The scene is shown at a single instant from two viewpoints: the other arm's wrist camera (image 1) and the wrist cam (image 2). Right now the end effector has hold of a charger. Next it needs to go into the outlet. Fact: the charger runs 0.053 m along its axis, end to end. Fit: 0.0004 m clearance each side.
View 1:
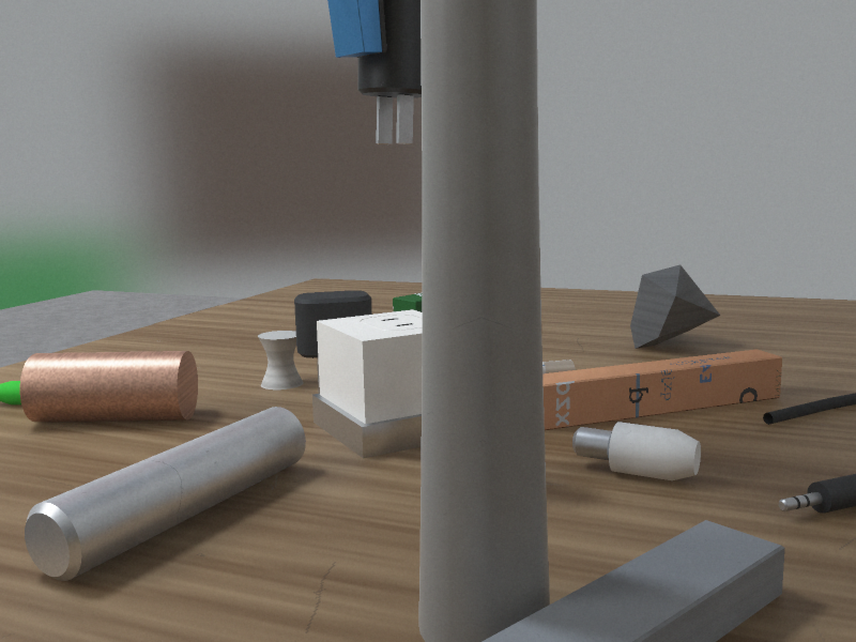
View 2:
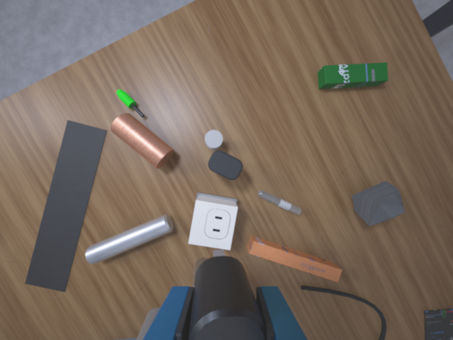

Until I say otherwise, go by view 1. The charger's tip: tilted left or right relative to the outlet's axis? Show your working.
Tip at (394, 144)
30 mm back along its center line: (395, 60)
If it were straight, that would be at (391, 60)
The difference has a component of 4.1 px right
At about 2.75 px/mm, that's 4.1 / 2.75 = 1.5 mm
Its back end leans asin(1.5 / 30) = 3° that way, so its tip points left
Answer: left
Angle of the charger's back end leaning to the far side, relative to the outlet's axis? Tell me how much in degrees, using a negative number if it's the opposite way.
1
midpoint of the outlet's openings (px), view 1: (397, 322)
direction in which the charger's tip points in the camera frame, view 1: [-0.03, 0.99, 0.17]
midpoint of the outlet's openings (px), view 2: (217, 224)
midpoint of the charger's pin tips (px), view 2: (218, 260)
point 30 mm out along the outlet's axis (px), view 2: (217, 235)
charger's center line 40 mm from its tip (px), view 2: (224, 315)
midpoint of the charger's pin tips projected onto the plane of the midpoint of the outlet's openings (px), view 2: (217, 225)
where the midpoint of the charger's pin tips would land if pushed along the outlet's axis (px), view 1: (399, 322)
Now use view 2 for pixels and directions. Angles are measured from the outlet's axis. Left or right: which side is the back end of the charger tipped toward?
Right
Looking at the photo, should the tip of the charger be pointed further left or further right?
It should be pointed further right.
